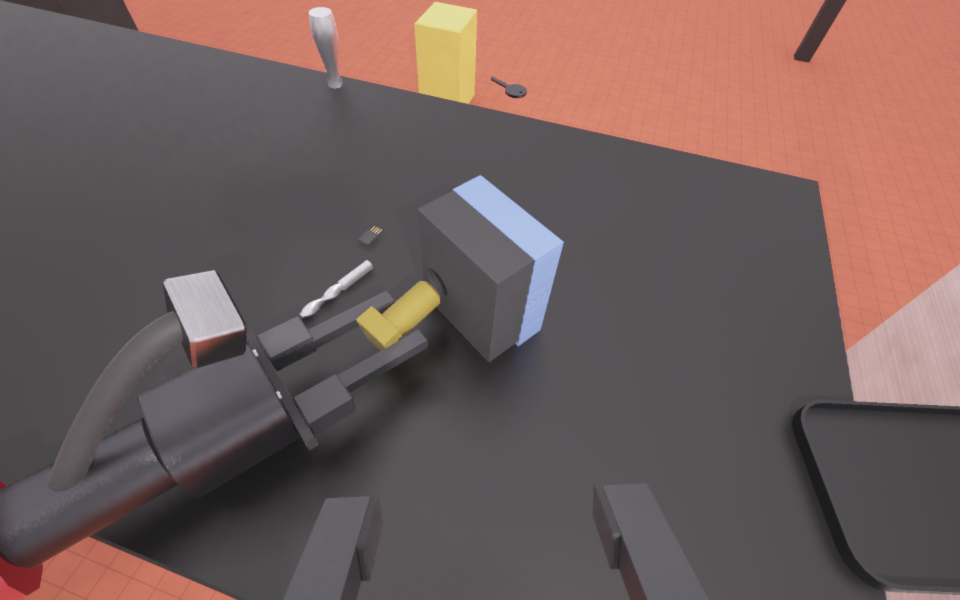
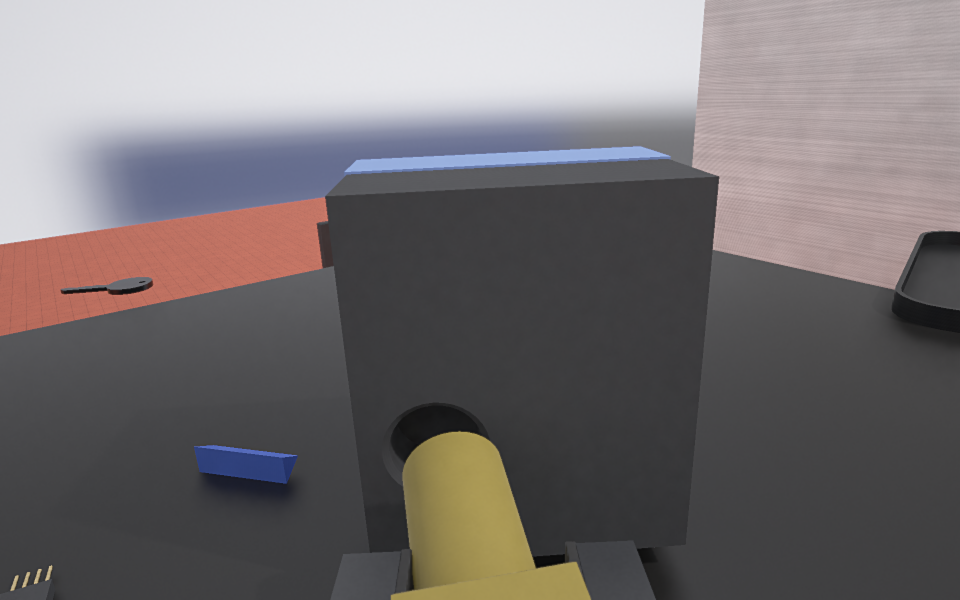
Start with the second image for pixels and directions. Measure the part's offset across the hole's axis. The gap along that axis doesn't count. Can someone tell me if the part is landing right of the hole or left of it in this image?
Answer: It's landing right of it.
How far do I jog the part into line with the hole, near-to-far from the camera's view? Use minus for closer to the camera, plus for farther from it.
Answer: +1.2 mm
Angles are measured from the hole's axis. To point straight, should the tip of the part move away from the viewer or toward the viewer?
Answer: away
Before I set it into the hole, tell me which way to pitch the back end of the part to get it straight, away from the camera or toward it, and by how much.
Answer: Toward the camera by 8°
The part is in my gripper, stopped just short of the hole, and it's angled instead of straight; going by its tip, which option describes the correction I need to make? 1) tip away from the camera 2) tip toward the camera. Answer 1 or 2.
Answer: 1
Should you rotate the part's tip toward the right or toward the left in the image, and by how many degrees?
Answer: Toward the right, 7°
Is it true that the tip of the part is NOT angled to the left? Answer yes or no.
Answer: no
